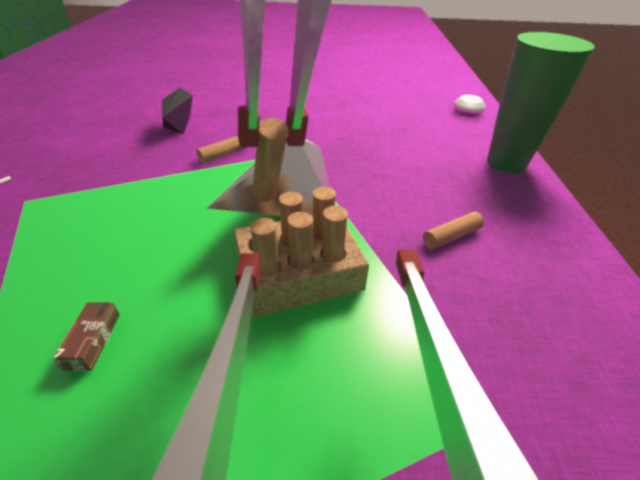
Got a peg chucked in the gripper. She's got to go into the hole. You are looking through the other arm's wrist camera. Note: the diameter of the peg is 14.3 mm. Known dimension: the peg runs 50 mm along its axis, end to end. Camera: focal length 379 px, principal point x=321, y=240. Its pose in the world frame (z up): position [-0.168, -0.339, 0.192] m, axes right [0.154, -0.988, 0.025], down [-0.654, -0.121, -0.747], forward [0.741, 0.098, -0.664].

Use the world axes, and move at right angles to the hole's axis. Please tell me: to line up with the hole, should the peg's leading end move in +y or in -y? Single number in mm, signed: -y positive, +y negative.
-4.9

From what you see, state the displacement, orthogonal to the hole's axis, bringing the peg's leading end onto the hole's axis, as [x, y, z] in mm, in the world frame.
[-2.7, 4.9, 0.0]

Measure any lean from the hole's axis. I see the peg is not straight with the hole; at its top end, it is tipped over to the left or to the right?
It is tipped to the right.

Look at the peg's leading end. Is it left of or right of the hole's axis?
right

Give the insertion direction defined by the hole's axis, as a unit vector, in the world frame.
[0.00, 0.00, -1.00]

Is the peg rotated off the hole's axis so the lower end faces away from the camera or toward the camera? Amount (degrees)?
19° away

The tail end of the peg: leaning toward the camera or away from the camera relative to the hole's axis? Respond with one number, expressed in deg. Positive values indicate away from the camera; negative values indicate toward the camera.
-19

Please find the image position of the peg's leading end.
x=264, y=192

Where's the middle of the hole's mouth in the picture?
x=260, y=243

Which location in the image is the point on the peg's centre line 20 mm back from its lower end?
x=267, y=169

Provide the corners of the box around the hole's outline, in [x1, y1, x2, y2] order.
[247, 235, 273, 252]

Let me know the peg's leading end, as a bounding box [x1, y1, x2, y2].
[252, 182, 276, 201]

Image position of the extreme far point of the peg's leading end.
x=263, y=182

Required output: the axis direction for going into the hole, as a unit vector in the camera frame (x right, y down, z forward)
[-0.03, 0.75, 0.66]

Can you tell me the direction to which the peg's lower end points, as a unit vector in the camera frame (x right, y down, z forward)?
[-0.21, 0.51, 0.84]

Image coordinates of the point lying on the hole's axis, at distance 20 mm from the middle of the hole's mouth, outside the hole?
x=257, y=219

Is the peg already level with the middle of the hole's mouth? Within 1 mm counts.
no

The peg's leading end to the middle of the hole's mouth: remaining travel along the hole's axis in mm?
39.5 mm

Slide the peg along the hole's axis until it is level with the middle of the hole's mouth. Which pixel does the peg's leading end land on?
x=268, y=242

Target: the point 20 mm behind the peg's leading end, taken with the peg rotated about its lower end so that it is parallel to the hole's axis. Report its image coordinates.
x=261, y=161
